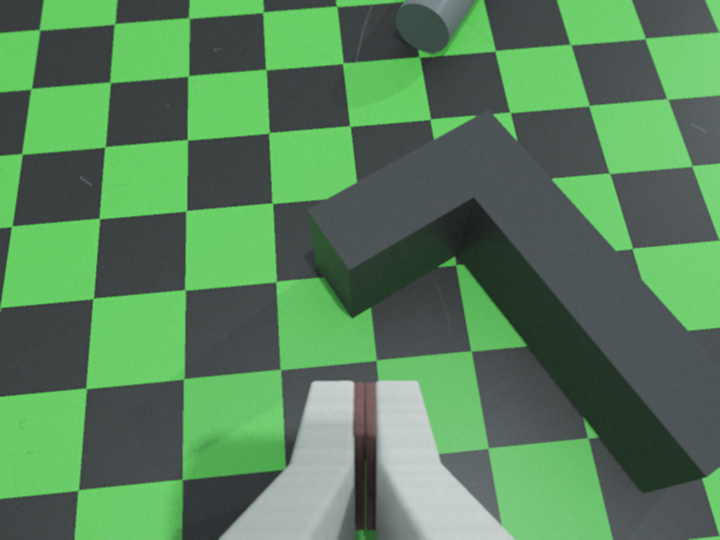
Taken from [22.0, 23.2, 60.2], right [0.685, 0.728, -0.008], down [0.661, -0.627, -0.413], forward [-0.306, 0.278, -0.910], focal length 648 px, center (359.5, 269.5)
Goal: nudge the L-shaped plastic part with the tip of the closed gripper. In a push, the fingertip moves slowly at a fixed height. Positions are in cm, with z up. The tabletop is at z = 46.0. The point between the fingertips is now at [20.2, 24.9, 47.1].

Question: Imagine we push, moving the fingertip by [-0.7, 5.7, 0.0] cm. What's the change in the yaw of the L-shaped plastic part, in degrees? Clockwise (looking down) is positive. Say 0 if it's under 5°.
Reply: 18
